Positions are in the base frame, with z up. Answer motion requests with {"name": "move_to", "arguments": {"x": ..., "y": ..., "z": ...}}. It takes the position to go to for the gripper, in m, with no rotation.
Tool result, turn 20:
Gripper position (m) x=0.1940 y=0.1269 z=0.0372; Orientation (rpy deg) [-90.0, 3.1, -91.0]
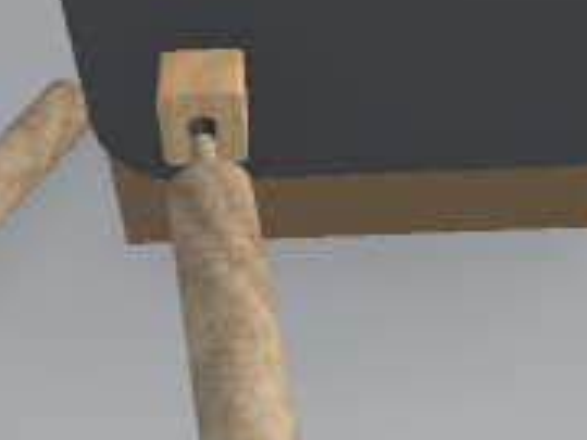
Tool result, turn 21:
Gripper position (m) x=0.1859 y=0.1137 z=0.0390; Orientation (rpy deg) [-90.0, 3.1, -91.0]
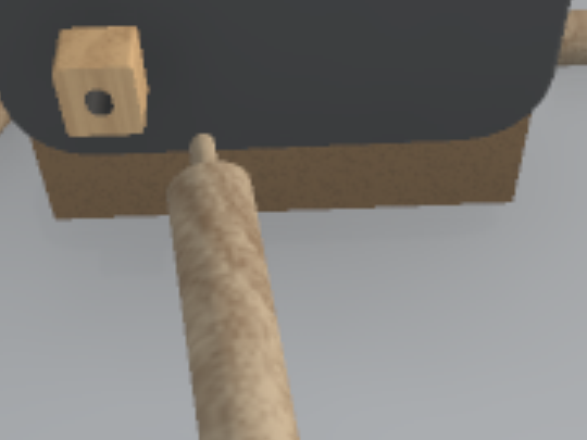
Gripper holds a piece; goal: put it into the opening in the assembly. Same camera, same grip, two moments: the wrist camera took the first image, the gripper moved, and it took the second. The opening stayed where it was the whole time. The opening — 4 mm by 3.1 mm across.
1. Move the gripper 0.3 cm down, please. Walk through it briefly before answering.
Now at x=0.1859 y=0.1137 z=0.0390
Move by x=0.0000 y=0.0000 z=-0.0030
x: 0.1859 + 0.0000 = 0.1859
y: 0.1137 + 0.0000 = 0.1137
z: 0.0390 - 0.0030 = 0.0360
So: {"name": "move_to", "arguments": {"x": 0.1859, "y": 0.1137, "z": 0.0360}}
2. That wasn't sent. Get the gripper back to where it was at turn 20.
{"name": "move_to", "arguments": {"x": 0.1940, "y": 0.1269, "z": 0.0372}}
